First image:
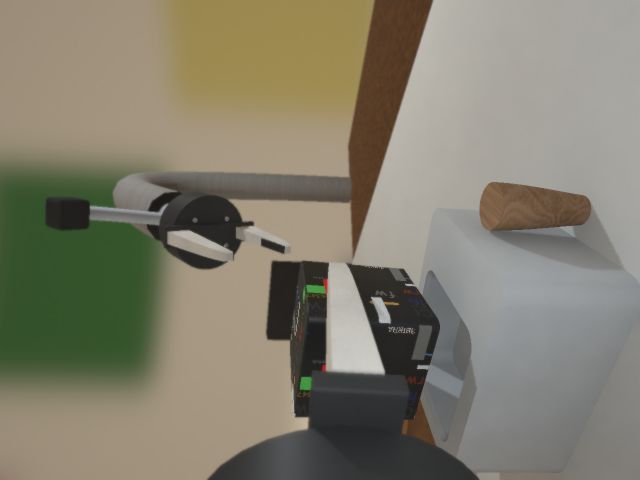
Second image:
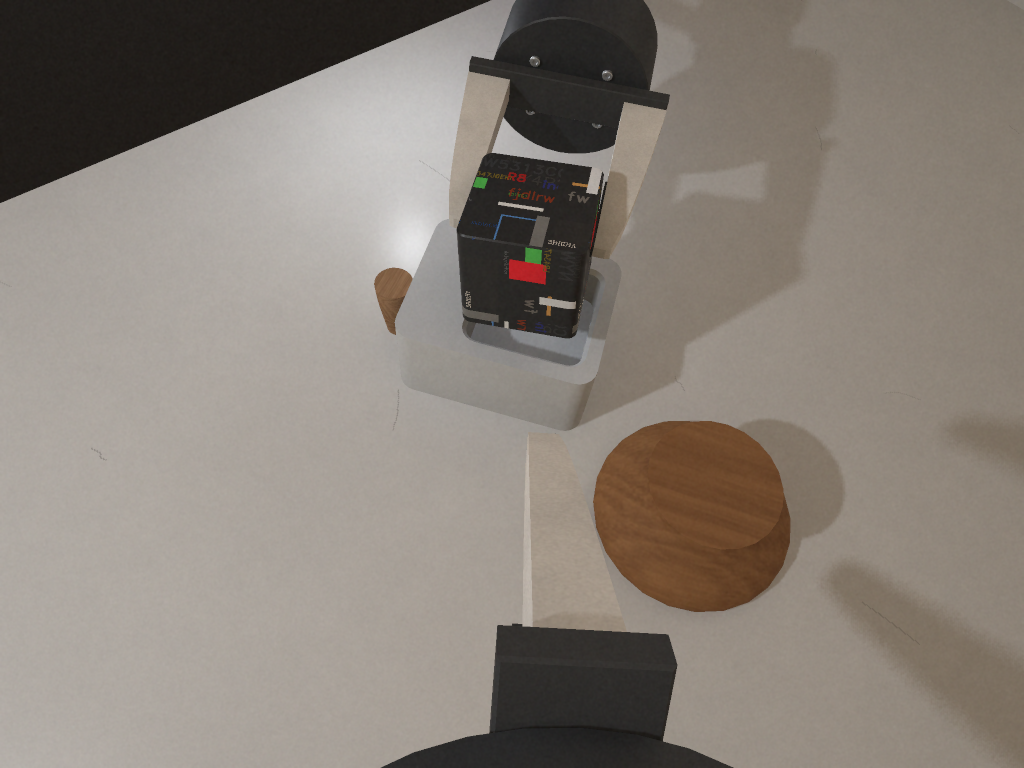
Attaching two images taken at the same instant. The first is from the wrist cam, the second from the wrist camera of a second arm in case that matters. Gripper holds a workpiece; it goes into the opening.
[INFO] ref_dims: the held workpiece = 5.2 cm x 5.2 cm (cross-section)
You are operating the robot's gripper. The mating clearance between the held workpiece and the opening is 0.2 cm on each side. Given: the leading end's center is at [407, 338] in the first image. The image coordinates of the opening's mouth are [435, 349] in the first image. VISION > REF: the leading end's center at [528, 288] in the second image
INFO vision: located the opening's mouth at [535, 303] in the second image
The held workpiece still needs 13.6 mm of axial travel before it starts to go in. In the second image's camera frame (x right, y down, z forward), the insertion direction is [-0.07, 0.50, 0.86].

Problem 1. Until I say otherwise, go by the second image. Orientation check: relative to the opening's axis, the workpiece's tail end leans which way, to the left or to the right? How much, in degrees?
Left, 4.3°

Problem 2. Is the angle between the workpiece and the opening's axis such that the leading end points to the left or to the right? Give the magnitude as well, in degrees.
Right, 4.3°

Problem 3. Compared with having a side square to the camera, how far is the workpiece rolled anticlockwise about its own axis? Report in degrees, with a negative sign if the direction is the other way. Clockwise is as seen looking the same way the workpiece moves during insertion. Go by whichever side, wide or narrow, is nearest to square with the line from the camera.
-9.4

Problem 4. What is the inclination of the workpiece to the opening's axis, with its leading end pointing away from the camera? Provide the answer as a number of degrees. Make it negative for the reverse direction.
-3.9

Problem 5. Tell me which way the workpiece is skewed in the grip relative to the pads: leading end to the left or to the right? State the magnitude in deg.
Right, 3.8°

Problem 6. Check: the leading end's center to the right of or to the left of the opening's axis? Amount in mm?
Left, 4.5 mm

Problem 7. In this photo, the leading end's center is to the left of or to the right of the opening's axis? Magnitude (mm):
Left, 4.5 mm

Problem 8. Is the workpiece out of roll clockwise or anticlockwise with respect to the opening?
Anticlockwise

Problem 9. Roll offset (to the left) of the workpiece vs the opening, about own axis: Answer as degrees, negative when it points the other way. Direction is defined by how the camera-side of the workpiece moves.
-3.1

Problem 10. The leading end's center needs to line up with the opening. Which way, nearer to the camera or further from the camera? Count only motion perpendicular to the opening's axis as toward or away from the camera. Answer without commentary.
Further

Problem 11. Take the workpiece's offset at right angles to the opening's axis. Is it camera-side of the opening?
Yes.
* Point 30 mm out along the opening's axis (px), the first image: [373, 348]
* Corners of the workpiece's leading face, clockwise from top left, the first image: [402, 267], [441, 324], [413, 422], [383, 349]
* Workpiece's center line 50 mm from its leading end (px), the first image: [302, 333]
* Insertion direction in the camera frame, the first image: [1.00, 0.04, 0.05]
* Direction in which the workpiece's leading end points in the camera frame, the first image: [0.99, 0.09, 0.14]
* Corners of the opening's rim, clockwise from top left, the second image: [495, 246], [603, 275], [579, 366], [462, 334]
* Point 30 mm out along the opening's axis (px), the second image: [542, 263]
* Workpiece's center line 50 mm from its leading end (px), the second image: [532, 204]
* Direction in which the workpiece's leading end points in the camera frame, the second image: [-0.01, 0.56, 0.83]
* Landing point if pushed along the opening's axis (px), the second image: [526, 305]
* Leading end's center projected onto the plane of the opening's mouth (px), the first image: [435, 339]

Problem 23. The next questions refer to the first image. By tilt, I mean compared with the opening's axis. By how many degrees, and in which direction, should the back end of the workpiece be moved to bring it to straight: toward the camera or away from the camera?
5.6°, away from the camera
